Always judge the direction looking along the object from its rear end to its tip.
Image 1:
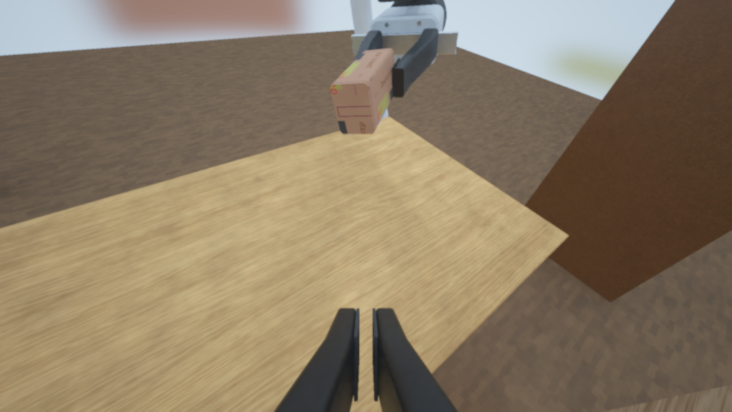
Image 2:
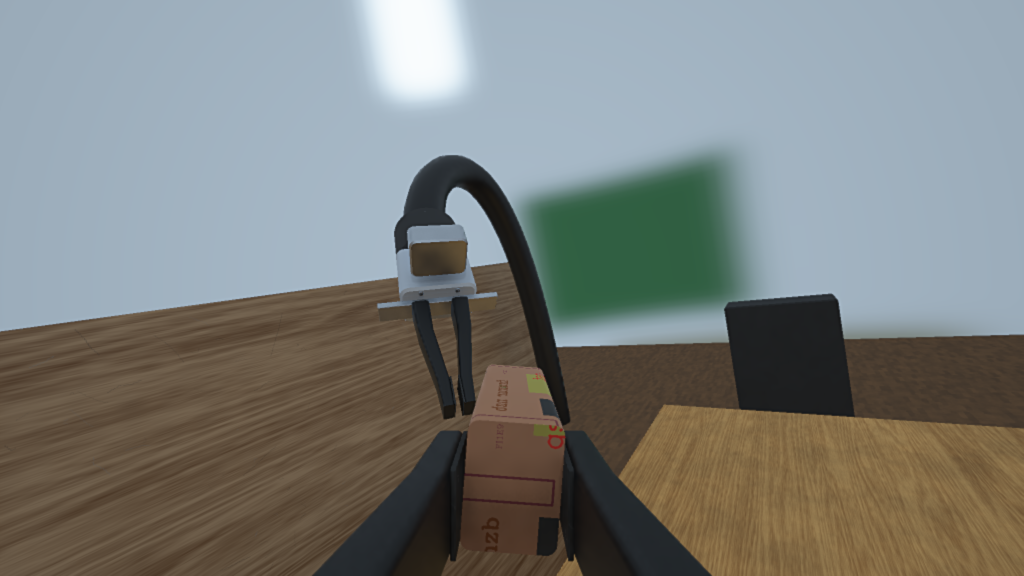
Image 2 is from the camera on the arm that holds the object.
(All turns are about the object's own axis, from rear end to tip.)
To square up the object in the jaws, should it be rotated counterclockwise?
yes
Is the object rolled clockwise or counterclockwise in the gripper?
clockwise
